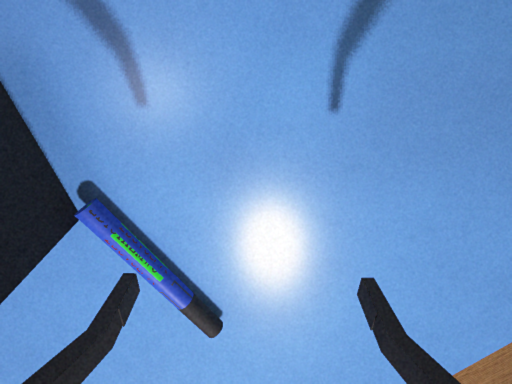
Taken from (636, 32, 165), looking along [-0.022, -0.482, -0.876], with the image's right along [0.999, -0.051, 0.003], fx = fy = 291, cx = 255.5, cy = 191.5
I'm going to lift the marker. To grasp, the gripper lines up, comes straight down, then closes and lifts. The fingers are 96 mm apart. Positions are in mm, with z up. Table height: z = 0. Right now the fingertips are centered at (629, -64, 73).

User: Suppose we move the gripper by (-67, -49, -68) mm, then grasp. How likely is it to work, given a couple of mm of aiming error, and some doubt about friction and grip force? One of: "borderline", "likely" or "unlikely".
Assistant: likely

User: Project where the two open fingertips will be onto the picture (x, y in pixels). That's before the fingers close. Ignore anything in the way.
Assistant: (97, 263) and (229, 266)

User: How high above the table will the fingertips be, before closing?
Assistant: 5 mm

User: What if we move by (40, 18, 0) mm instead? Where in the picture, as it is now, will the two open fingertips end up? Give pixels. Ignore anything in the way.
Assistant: (227, 245) and (464, 250)

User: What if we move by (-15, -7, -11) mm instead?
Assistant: (118, 277) and (318, 281)

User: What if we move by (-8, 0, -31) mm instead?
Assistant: (144, 238) and (325, 242)

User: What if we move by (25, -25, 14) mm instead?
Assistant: (198, 345) and (419, 349)

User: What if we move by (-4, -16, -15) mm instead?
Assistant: (148, 282) and (337, 286)

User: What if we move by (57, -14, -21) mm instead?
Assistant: (269, 266) and (453, 269)

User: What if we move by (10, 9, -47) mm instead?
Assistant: (181, 207) and (352, 211)

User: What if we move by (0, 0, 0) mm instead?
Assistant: (139, 282) and (359, 286)
